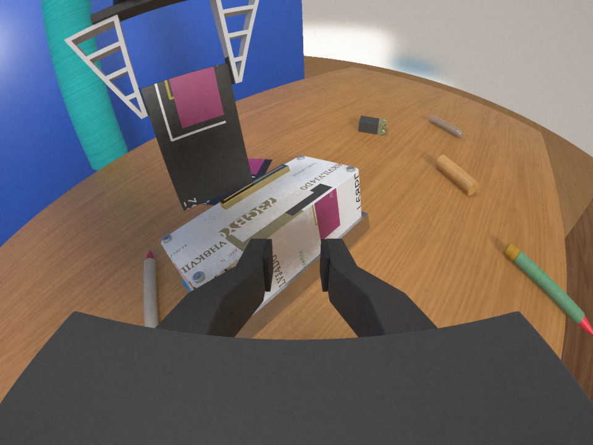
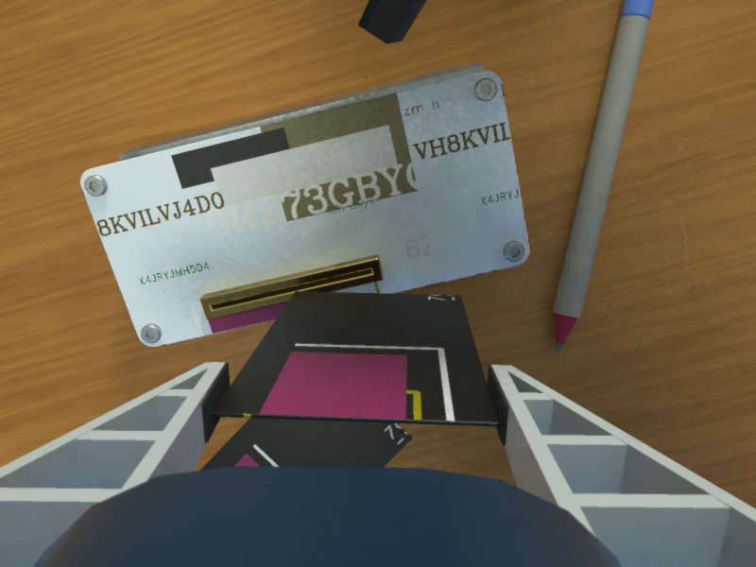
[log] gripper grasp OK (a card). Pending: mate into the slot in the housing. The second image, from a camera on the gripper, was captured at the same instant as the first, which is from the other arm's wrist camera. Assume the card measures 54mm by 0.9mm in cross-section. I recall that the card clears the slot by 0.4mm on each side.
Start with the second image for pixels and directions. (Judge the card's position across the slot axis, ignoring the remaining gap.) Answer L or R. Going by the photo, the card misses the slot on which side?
R
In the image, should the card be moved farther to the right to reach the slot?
No
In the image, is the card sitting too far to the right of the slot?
Yes
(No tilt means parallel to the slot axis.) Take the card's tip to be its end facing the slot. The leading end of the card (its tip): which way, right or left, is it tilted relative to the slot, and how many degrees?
Right, 3°
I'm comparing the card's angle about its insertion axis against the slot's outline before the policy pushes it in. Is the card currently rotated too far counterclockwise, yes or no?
No.
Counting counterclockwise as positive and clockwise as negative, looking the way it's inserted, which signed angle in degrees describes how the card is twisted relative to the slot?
-14°
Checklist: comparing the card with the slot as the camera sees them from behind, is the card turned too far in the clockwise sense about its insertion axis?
Yes
